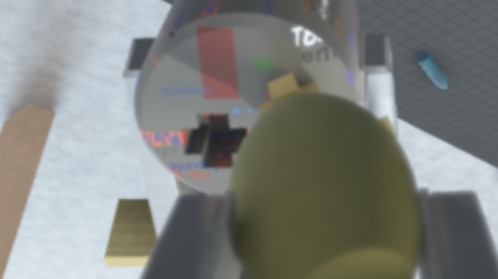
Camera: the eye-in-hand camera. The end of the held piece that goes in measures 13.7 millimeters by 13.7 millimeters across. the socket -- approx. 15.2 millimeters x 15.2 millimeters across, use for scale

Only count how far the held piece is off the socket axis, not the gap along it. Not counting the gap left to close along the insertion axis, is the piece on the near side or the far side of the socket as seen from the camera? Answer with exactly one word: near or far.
near

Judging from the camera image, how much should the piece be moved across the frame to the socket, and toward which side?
15.1 mm toward the left

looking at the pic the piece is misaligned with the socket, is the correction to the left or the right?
to the left

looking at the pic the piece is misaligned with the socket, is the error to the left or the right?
to the right

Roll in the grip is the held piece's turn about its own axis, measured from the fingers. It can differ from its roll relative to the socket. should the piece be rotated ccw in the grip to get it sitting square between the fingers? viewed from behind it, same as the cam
no

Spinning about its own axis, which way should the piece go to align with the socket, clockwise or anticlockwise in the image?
It should go clockwise.

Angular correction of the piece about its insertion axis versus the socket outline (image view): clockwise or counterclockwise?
clockwise

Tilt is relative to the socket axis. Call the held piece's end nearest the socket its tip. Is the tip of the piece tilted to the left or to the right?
The tip is tilted to the left.

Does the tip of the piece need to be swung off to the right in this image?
Yes.

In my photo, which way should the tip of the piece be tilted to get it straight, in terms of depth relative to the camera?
Toward the camera

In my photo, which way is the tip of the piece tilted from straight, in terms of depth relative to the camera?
Away from the camera

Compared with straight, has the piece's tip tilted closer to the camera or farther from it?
Farther from the camera.
